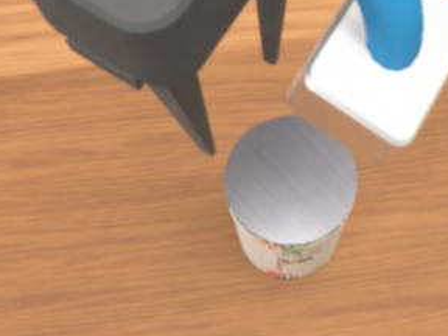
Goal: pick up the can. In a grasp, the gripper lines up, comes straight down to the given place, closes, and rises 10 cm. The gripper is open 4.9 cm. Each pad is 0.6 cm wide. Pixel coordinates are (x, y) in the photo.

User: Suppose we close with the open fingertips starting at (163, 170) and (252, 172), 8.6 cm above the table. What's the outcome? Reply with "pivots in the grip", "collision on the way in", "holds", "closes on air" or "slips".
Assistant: collision on the way in
